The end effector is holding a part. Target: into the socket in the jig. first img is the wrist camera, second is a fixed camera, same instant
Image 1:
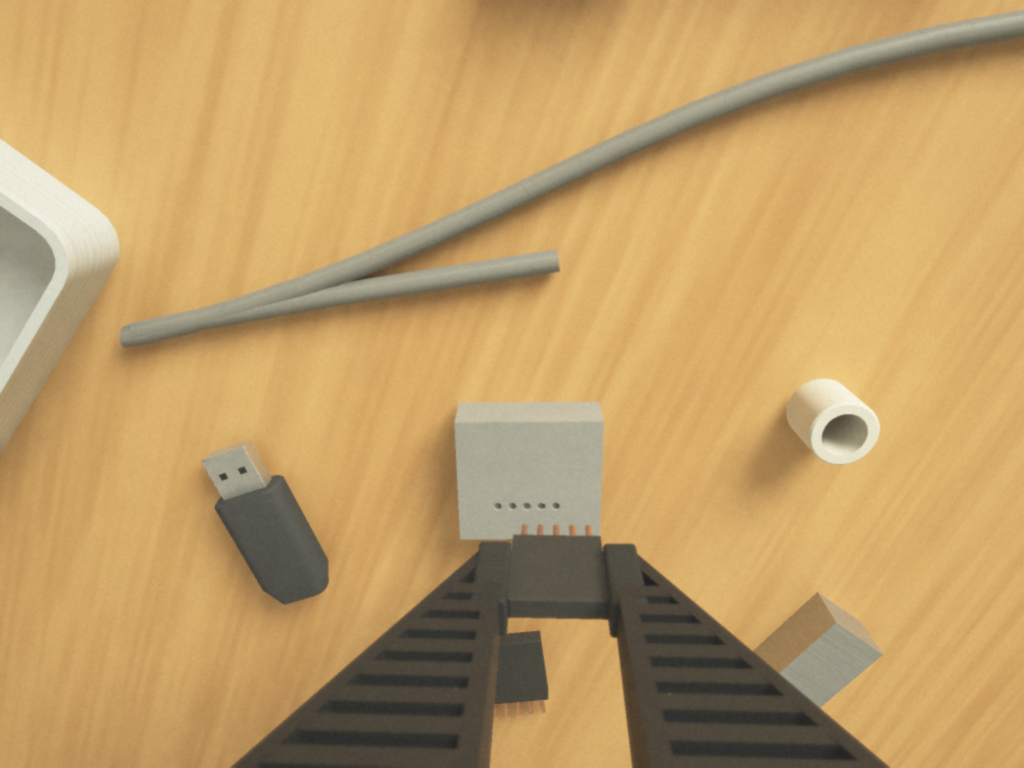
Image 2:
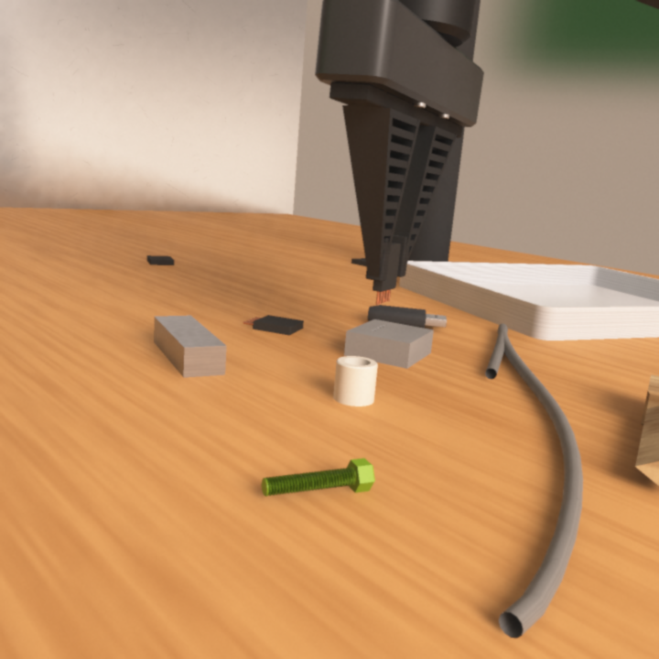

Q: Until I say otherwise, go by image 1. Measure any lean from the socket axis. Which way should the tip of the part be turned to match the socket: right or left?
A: Left
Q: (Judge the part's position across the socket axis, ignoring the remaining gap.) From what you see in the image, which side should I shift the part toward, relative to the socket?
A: The left
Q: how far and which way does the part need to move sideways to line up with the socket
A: 6.6 mm left
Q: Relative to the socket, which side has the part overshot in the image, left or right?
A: Right
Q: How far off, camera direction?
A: 2.9 mm too close to the camera.
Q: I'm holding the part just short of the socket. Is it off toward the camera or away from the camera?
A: It's off toward the camera.
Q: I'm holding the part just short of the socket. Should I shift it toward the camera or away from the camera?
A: I should shift it away from the camera.
